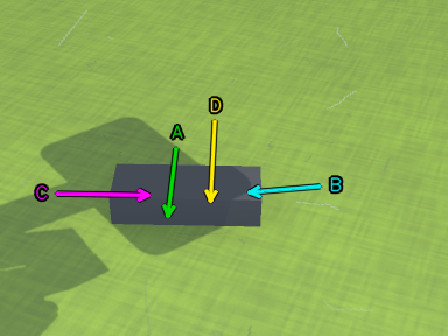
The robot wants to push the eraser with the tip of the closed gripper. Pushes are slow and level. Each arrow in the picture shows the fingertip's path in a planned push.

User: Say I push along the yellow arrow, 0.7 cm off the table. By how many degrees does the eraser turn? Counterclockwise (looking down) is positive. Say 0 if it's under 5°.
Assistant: -53
